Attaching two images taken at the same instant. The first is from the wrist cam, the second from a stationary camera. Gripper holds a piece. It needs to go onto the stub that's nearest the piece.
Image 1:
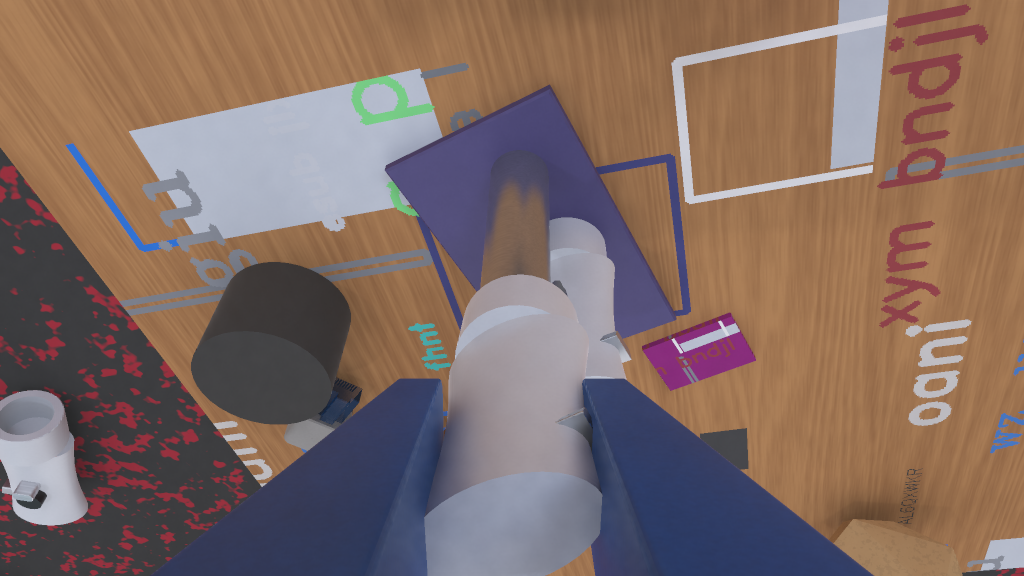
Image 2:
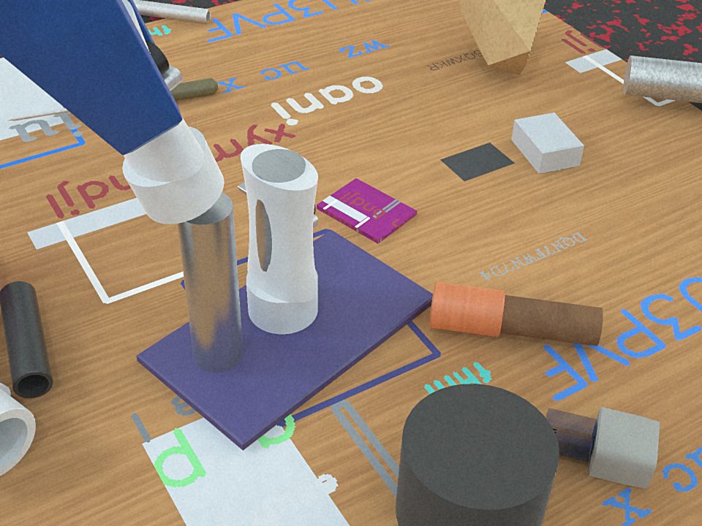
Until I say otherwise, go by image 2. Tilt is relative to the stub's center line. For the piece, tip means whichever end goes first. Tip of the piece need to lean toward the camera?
Yes
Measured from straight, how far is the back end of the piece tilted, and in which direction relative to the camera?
3°, toward the camera
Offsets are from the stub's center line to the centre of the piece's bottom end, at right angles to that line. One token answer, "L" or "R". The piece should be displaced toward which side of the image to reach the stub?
R
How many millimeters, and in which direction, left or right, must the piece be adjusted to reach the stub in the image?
5.2 mm, right
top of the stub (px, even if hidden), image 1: (514, 328)
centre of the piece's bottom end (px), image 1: (520, 327)
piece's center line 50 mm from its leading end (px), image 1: (508, 481)
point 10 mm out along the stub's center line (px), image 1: (513, 362)
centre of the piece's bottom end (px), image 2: (184, 193)
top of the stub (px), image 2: (204, 206)
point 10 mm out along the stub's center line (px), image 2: (201, 178)
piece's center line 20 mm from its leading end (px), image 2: (156, 141)
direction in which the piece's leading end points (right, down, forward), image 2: [0.25, 0.65, 0.72]
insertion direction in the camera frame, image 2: [-0.03, 0.75, 0.66]
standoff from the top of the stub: 4.7 mm
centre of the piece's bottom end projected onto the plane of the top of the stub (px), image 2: (185, 206)
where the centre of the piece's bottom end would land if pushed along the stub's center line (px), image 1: (521, 311)
